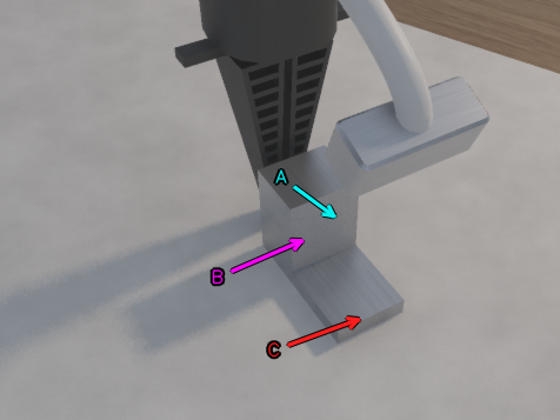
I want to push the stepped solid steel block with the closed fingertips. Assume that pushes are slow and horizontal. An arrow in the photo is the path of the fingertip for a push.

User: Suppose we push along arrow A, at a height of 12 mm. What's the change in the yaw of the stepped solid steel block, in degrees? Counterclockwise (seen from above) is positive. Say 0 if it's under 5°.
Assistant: -12

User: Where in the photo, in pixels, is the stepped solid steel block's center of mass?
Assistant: (315, 229)

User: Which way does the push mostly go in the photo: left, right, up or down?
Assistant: right

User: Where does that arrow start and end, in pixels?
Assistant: From (294, 187) to (333, 216)
